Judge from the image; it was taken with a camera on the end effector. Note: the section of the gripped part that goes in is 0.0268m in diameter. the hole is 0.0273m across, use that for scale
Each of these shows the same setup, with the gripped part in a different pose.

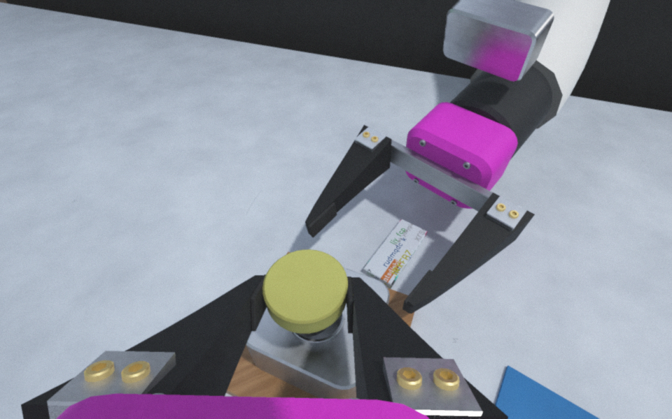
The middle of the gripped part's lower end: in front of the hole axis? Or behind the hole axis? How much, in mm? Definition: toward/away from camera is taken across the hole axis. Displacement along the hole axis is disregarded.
in front, 3.4 mm
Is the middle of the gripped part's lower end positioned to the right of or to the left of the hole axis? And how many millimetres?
left, 3.7 mm
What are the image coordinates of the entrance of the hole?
x=316, y=314

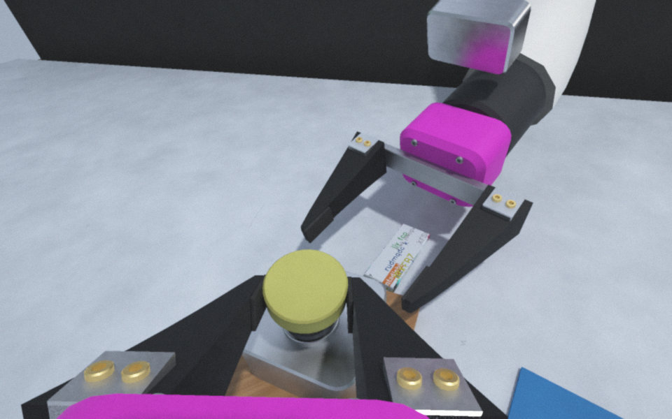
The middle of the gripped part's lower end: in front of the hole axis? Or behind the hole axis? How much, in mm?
in front, 1.9 mm
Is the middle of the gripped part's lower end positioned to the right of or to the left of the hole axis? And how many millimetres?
left, 0.5 mm
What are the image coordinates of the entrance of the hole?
x=310, y=314

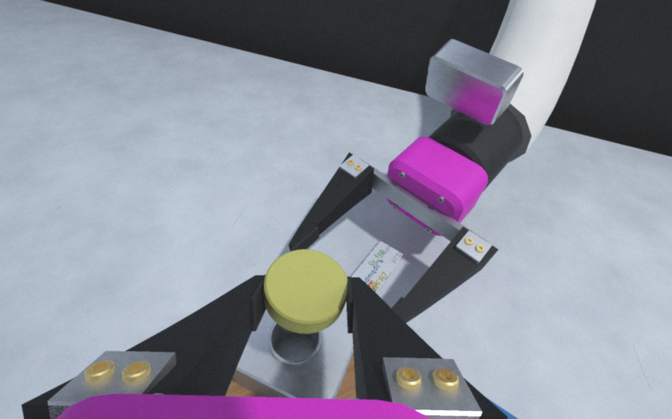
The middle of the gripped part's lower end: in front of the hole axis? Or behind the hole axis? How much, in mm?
in front, 1.2 mm
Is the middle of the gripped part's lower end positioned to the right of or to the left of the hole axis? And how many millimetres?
right, 2.8 mm
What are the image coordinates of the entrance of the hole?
x=295, y=336
